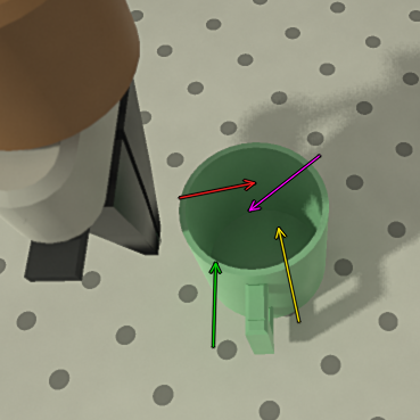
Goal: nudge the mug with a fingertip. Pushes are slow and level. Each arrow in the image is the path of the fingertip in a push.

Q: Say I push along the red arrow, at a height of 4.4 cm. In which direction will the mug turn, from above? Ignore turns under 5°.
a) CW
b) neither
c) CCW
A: a
